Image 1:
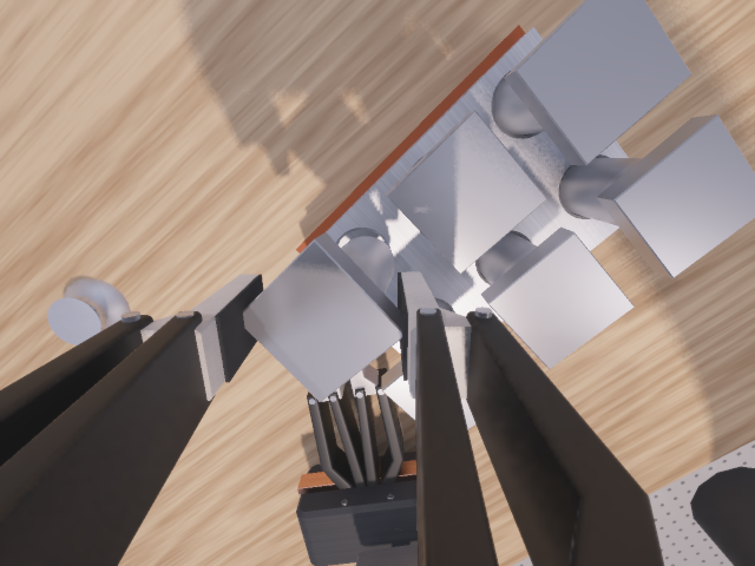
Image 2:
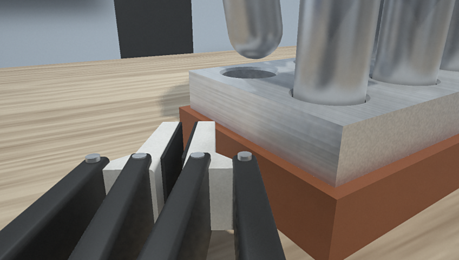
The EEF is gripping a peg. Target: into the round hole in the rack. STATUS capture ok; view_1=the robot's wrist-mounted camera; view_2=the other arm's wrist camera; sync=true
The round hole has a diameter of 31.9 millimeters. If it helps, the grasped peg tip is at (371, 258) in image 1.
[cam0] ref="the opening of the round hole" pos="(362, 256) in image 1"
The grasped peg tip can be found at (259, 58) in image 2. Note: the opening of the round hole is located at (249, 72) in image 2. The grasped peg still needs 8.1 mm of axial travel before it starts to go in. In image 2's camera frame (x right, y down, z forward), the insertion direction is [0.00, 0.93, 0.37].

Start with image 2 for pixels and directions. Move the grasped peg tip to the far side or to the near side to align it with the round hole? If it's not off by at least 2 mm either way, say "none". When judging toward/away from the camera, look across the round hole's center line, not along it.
none
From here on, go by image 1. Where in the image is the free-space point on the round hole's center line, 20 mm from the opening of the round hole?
(360, 266)
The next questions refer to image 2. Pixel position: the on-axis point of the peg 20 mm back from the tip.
(254, 22)
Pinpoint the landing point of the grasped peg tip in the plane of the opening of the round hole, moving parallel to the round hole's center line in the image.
(258, 72)
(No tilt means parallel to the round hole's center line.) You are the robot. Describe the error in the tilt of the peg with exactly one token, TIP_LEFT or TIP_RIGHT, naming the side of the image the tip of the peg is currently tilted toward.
TIP_RIGHT
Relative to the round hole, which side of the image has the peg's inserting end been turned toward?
Right
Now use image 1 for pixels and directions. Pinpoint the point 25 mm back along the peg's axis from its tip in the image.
(361, 270)
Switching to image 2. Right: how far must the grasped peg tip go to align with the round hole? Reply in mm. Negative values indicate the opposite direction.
-5.5
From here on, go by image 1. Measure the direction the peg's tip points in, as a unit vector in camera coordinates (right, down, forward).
[0.18, -0.31, 0.94]
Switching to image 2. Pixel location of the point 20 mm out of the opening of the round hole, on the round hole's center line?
(249, 36)
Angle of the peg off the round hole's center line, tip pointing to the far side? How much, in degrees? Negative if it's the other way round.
-1.2
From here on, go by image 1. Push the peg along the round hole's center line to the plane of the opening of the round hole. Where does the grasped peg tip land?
(371, 254)
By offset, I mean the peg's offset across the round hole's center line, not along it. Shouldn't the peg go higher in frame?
No
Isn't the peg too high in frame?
Yes
